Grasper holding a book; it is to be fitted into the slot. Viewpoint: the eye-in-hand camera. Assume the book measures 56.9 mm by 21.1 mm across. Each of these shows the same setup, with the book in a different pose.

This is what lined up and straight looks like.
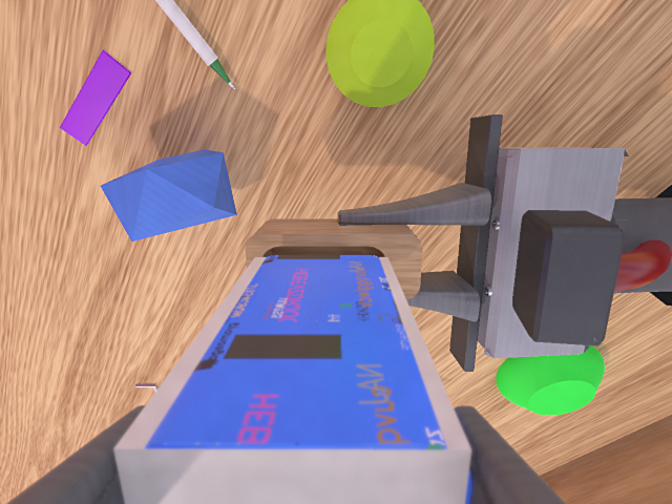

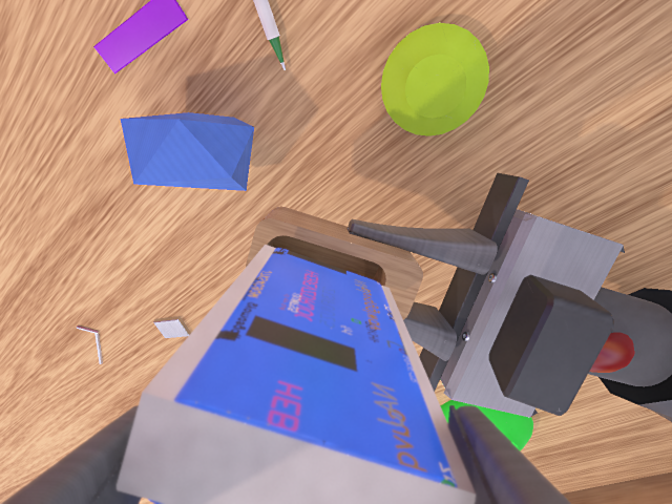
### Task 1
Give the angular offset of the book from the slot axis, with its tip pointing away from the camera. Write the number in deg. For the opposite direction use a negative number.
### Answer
2

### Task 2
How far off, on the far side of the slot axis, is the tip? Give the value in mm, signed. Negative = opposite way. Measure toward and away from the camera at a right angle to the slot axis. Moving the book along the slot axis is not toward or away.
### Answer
2.8

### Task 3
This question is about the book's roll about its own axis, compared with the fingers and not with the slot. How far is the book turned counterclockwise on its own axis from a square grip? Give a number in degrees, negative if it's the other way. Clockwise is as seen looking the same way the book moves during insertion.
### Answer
-20

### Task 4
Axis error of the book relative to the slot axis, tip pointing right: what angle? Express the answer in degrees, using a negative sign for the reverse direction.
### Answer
0

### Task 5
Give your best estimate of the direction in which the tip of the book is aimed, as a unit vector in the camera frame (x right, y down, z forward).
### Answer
[0.00, -0.24, 0.97]

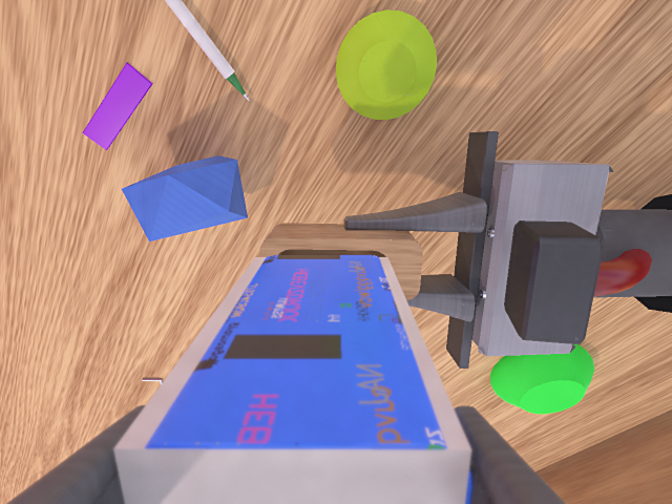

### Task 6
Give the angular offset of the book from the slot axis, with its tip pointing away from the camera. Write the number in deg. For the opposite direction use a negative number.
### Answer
0

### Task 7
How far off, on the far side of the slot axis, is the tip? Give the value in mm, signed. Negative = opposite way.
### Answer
-5.2

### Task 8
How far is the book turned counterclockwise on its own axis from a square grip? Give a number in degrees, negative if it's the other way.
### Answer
0

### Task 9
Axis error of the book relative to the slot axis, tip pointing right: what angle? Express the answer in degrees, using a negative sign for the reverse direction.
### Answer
0

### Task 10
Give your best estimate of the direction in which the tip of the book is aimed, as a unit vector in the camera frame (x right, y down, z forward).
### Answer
[0.01, -0.28, 0.96]
